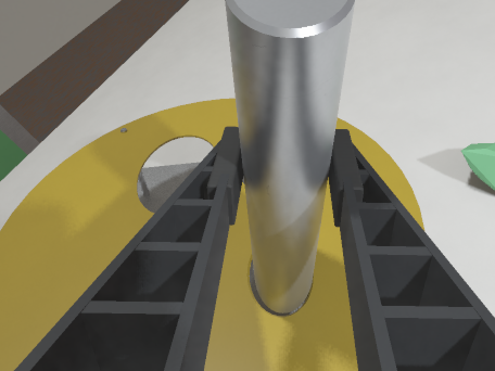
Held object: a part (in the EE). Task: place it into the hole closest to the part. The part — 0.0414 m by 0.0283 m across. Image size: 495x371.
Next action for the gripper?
Swing the part's rear end 3° left and 11° to the far side, pivoting on its tip. Roll it 7° counterclockwise, as seen from its rear end. Move the part 1.9 mm left and 1.2 mm to the far side. Then guide it straight in.

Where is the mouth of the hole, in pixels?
[280, 271]

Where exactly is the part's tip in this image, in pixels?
[283, 268]

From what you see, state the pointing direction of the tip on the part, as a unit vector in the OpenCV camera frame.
[-0.03, 0.69, 0.72]

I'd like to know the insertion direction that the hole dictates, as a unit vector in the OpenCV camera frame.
[0.04, 0.81, 0.58]

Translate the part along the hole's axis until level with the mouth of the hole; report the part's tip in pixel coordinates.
[284, 273]
